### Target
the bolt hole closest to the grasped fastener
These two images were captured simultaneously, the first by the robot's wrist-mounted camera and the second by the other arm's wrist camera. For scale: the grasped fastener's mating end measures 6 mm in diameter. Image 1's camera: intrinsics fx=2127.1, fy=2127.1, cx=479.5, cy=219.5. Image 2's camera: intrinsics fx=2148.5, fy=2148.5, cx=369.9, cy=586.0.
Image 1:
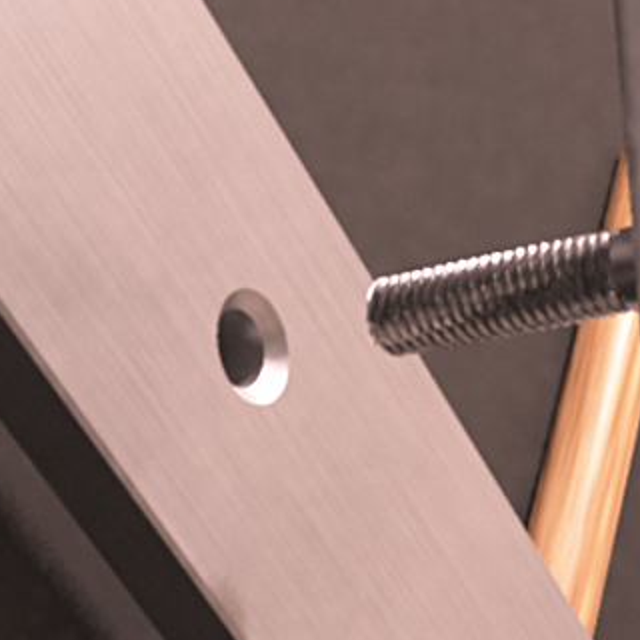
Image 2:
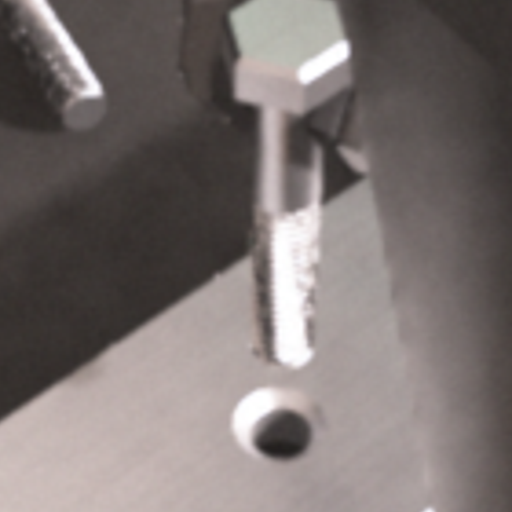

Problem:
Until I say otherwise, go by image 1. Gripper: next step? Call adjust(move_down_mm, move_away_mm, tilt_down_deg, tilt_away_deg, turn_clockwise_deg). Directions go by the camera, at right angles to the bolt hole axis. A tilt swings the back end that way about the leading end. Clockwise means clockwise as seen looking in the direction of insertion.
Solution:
adjust(0.0, 0.0, 0, 0, 0)
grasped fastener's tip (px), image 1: [386, 318]
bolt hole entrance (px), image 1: [253, 345]
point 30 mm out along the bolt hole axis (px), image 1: [601, 274]
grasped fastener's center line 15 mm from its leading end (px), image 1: [565, 282]
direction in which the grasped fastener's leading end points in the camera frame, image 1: [-0.85, 0.19, 0.49]
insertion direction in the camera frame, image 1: [-0.85, 0.19, 0.49]
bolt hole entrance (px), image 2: [280, 425]
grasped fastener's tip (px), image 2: [282, 344]
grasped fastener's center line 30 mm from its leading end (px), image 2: [286, 103]
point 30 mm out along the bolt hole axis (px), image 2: [285, 208]
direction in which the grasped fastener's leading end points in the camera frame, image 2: [-0.04, 0.55, 0.84]
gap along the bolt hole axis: 12.1 mm
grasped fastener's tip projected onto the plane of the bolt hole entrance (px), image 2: [280, 425]
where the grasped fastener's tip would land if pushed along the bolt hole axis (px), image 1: [253, 345]
